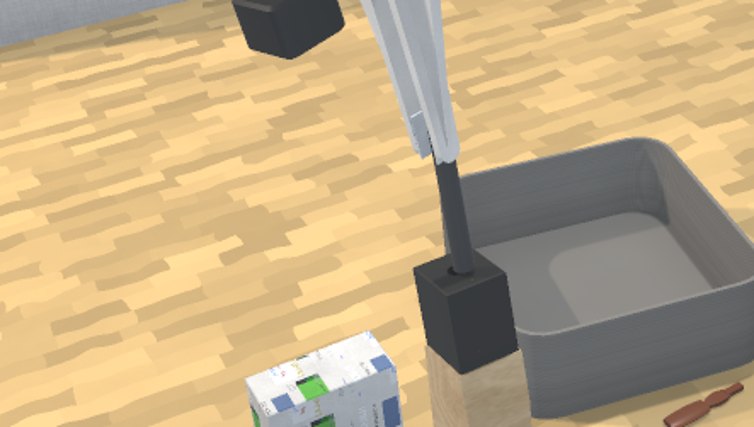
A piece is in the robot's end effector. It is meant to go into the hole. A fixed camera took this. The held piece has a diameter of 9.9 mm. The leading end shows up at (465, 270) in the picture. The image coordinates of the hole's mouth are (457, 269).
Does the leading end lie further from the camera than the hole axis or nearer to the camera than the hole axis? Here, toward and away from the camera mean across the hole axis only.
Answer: nearer

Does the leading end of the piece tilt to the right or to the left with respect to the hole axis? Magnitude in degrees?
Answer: 1° right

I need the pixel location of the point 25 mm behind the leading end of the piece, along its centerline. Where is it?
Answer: (455, 221)

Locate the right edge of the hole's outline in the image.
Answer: (468, 267)

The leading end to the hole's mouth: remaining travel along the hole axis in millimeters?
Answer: 2 mm

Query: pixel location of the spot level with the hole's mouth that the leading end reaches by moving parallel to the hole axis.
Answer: (465, 273)

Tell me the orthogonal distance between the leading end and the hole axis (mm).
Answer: 6
